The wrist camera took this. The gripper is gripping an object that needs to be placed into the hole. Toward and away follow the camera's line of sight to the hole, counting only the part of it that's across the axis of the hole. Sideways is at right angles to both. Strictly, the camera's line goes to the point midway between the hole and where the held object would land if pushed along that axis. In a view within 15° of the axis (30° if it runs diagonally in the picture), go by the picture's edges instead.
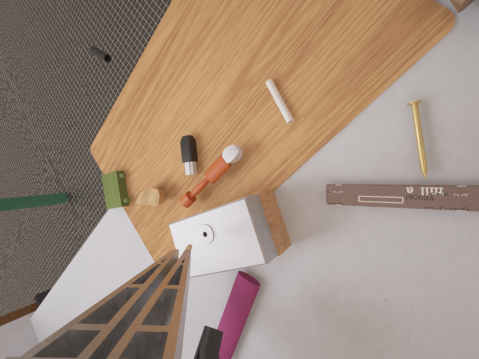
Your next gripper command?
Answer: Tilt the object's rear end 12° up in the image and 29° away from the camera, pivoting on its tip. Shift the object 0.3 cm up in the image. Then guide it straight in.
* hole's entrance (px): [205, 234]
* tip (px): [191, 244]
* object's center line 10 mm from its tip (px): [188, 248]
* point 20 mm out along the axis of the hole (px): [190, 240]
